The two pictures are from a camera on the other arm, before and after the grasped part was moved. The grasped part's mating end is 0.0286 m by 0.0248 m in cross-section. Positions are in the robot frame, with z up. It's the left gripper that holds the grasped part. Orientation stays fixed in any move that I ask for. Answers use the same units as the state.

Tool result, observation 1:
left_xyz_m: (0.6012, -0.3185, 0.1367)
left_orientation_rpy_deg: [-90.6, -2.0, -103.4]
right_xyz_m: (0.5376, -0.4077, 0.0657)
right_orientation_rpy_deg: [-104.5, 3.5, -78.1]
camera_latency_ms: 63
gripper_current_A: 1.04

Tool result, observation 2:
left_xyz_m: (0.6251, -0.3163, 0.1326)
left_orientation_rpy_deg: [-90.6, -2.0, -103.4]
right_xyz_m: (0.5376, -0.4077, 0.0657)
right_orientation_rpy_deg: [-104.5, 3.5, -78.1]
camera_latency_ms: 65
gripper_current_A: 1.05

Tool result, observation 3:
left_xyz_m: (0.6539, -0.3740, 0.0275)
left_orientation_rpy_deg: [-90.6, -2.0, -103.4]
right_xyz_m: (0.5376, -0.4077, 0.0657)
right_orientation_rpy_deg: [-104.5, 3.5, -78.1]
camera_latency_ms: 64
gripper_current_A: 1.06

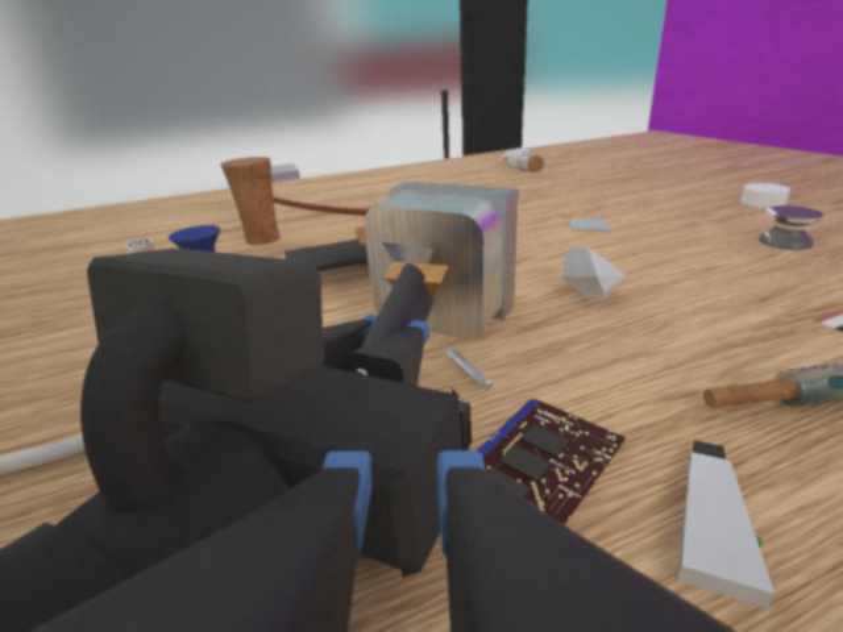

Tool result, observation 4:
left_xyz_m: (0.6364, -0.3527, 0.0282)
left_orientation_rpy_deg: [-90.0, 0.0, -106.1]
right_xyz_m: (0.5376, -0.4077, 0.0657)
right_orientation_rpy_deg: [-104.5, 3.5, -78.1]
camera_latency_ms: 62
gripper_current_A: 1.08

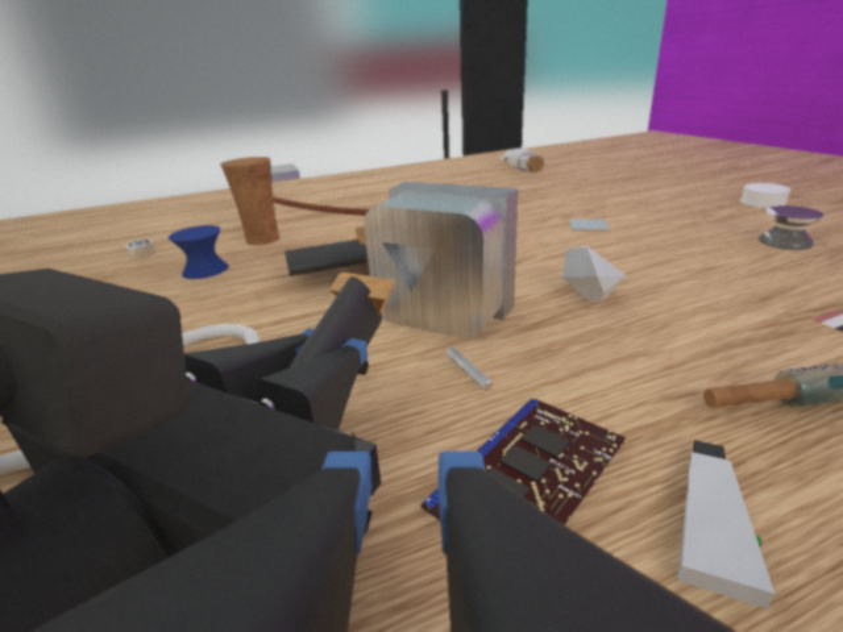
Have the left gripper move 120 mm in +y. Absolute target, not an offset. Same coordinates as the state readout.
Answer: (0.6364, -0.2327, 0.0282)
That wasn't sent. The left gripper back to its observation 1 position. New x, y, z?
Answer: (0.6012, -0.3185, 0.1367)
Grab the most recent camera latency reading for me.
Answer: 62 ms
